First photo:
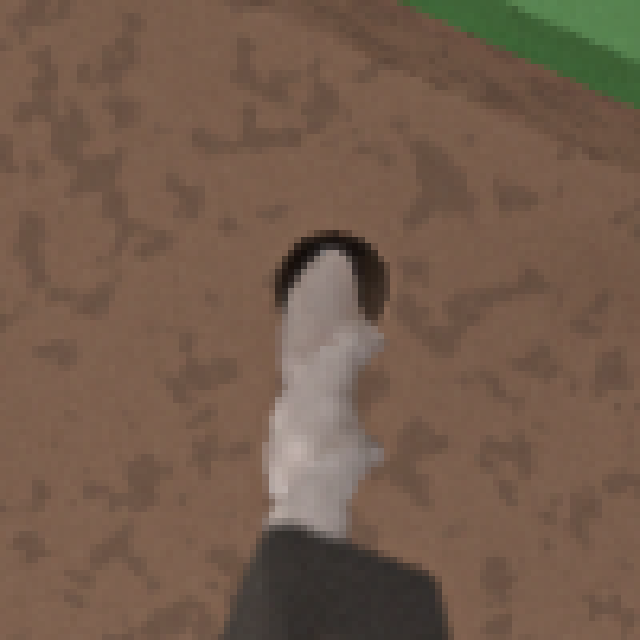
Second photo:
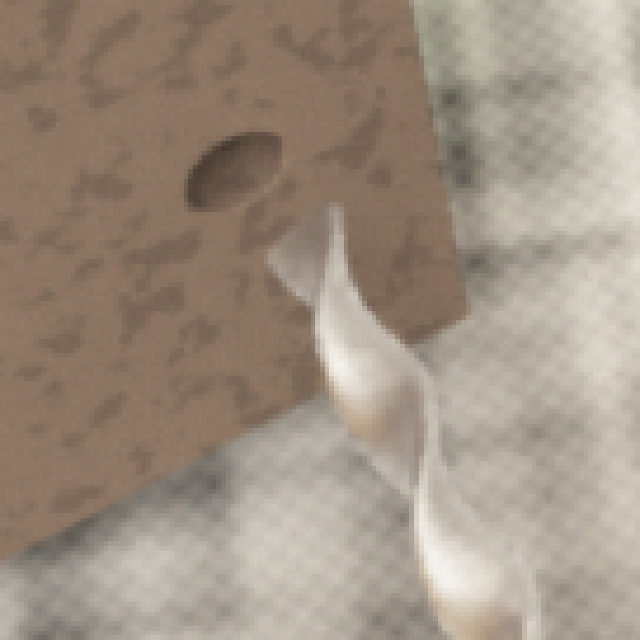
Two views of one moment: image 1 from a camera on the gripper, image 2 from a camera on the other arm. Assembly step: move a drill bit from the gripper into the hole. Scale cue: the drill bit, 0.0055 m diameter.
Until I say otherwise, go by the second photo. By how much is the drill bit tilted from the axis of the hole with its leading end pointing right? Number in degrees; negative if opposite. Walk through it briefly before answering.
Leading end at [303, 234]
20 mm back along its center line: [440, 506]
If it were straight, that would be at [473, 489]
The difference has a component of 37.8 px left
At about 18.67 px/mm, that's 37.8 / 18.67 = 2.0 mm
Its rear end leans asin(2.0 / 20) = 6° that way, so its leading end points right
Answer: 6
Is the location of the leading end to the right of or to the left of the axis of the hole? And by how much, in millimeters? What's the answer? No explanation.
Right, 1.2 mm
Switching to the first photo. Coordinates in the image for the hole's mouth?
[333, 288]
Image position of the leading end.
[335, 297]
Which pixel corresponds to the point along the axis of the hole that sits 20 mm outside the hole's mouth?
[339, 398]
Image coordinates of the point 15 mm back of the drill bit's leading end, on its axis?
[327, 409]
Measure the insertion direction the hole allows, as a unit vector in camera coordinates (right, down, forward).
[0.05, -0.36, 0.93]
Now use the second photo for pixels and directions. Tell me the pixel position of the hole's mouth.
[236, 173]
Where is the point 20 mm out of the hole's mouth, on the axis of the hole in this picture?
[399, 419]
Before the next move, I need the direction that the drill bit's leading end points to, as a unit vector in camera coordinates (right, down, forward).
[-0.42, -0.72, 0.55]
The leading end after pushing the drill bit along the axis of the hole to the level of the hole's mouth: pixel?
[252, 159]
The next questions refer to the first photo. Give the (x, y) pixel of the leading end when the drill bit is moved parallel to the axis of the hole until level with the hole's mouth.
[333, 266]
